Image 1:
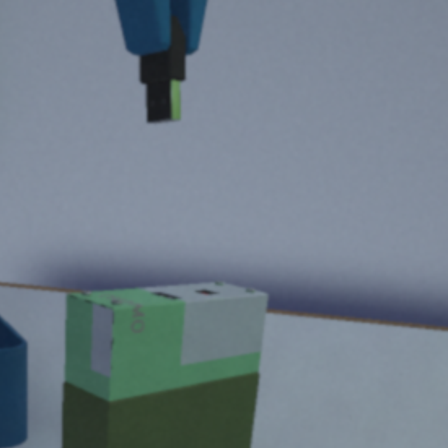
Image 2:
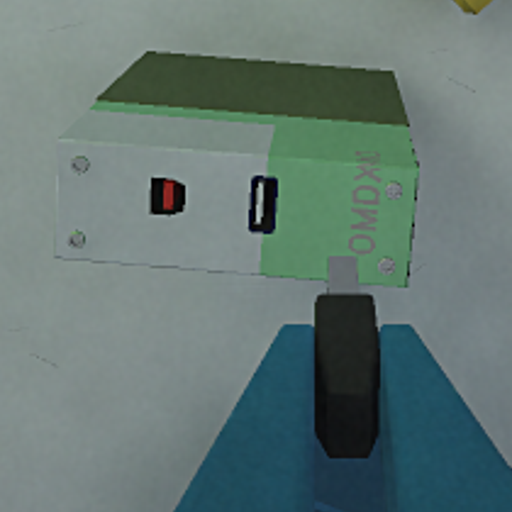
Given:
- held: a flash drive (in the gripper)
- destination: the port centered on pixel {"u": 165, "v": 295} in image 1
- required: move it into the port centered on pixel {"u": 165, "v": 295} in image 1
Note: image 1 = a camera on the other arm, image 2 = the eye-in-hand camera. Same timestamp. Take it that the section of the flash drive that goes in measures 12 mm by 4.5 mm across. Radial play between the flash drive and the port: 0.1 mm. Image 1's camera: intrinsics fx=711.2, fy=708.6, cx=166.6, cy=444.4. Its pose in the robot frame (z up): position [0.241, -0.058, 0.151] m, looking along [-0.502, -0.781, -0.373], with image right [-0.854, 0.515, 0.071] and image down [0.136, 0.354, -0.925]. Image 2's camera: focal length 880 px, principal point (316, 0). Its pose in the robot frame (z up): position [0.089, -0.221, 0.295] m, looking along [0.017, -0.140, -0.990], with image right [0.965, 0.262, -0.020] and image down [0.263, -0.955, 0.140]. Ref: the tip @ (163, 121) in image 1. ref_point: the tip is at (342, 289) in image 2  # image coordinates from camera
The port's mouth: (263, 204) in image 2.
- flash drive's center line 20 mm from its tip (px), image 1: (162, 55)
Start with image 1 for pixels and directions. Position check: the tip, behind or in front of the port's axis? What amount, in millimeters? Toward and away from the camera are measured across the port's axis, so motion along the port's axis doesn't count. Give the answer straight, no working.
in front, 19.6 mm
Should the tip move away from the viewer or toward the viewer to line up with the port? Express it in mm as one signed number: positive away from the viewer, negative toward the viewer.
19.6
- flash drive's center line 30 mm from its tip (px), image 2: (348, 422)
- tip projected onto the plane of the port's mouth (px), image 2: (339, 164)
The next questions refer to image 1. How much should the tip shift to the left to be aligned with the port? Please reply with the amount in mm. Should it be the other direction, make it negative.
-5.1
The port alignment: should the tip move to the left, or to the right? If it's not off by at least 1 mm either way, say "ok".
right
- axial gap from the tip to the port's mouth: 61.5 mm
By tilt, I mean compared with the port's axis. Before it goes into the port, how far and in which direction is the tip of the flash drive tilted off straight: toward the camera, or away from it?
3.4° toward the camera
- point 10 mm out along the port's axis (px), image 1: (167, 269)
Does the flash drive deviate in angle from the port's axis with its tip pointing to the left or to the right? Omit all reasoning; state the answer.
right
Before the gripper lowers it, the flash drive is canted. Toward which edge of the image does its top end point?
Left
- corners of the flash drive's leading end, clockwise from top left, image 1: (146, 123), (171, 119), (181, 120), (155, 123)
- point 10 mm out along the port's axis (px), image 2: (259, 221)
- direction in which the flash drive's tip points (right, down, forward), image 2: [0.00, -0.24, 0.97]
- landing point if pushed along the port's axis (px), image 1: (151, 304)
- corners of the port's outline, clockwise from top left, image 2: (254, 178), (275, 180), (271, 231), (251, 229)
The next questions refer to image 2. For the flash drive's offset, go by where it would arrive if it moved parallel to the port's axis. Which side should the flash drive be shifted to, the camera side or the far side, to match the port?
The far side, 11.6 mm.
